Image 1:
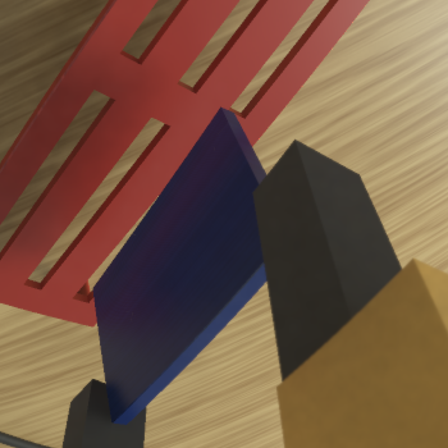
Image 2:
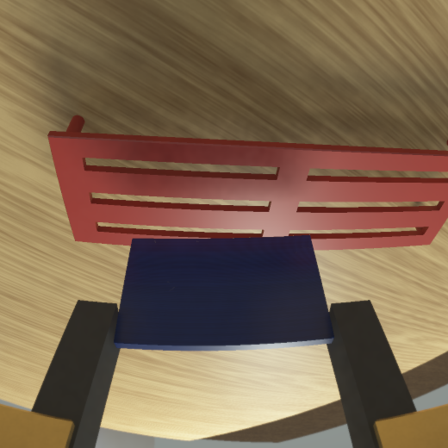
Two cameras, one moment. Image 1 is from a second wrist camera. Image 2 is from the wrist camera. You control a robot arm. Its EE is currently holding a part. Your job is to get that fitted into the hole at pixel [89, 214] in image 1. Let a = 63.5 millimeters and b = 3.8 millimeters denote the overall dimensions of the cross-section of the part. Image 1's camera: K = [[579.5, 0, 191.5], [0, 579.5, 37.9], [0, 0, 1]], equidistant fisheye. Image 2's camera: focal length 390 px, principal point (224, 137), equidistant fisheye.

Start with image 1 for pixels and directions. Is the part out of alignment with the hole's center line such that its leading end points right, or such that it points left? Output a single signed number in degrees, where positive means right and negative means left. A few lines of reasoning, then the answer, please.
Leading end at (156, 209)
30 mm back along its center line: (181, 303)
If it were straight, that would be at (191, 304)
The difference has a component of 9.8 px left
At about 4.84 px/mm, that's 9.8 / 4.84 = 2.0 mm
Its tail end leans asin(2.0 / 30) = 4° that way, so its leading end points right
Answer: 4
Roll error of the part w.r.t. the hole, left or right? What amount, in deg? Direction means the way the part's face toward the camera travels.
left, 5 degrees
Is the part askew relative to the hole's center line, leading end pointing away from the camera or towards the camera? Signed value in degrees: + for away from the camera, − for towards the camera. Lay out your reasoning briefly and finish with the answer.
Leading end at (156, 209)
30 mm back along its center line: (181, 303)
If it were straight, that would be at (191, 304)
The difference has a component of 3.4 px towards the camera
At about 2.72 px/mm, that's 3.4 / 2.72 = 1.2 mm
Its tail end leans asin(1.2 / 30) = 2° that way, so its leading end points away from the camera
Answer: 2
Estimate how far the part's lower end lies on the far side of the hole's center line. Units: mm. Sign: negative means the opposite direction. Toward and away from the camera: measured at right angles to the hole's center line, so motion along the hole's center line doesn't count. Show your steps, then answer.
Image 1: leading end at (156, 209), hole at (89, 214)
Image 2: leading end at (221, 241), hole at (179, 203)
Let g be the gap along the axis, d the offset away from image 1's camera, and s the offset to the right in image 1
s ≈ 16.5 mm
In image 1 it looks 2.4 mm out along the axis: 0.69 g + 0.72 d - 0.06 s = 2.4
In image 2 it looks 15.6 mm across the axis (right is positive): -0.69 d + 0.73 s = 15.6
Solving: g = 10.3 mm, d = -5.2 mm
Answer: -5.2
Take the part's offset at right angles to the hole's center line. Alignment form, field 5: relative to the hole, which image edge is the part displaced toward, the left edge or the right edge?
Right edge
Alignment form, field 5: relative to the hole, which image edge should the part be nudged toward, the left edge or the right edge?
Left edge
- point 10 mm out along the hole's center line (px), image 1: (96, 240)
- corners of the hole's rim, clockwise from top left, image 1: (151, 117), (170, 126), (41, 290), (23, 284)
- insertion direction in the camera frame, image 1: [-0.29, -0.44, 0.85]
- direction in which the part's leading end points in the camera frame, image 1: [-0.22, -0.42, 0.88]
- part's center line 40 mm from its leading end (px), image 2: (224, 341)
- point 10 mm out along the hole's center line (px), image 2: (178, 225)
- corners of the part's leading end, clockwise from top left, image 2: (132, 237), (310, 234), (308, 241), (134, 244)
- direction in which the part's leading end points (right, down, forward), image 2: [-0.02, -0.54, 0.84]
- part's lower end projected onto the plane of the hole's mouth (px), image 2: (220, 219)
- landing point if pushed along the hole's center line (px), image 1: (147, 183)
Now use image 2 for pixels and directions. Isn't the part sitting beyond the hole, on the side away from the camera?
Yes
